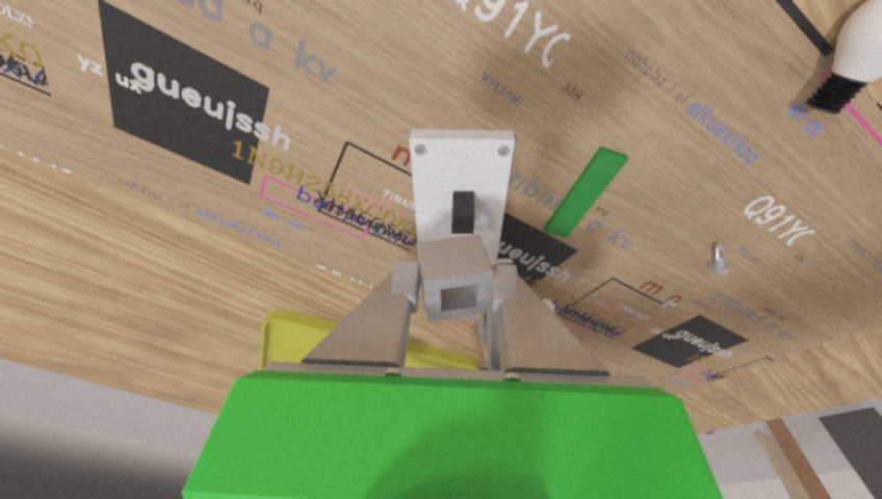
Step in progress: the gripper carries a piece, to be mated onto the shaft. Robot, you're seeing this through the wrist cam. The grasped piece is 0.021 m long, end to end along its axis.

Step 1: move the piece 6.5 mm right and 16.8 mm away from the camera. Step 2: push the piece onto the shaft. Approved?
Not yet. Tilt the piece's rear end 13° left, pivoting on its leading end. Then make that move, and push it straight on.
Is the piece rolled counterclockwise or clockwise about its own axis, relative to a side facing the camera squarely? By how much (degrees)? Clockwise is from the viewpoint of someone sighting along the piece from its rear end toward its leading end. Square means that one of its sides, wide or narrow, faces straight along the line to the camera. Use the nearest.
Clockwise, 11°
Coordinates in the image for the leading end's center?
(448, 259)
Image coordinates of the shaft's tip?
(462, 225)
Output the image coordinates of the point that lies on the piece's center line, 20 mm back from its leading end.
(458, 296)
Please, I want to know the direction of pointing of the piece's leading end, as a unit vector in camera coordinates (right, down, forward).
[-0.17, -0.69, 0.70]
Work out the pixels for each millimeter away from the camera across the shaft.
1.4
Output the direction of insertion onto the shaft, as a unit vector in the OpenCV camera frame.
[0.05, -0.71, 0.71]
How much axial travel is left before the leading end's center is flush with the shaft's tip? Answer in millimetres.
42.3 mm
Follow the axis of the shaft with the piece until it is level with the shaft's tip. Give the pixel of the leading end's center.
(451, 200)
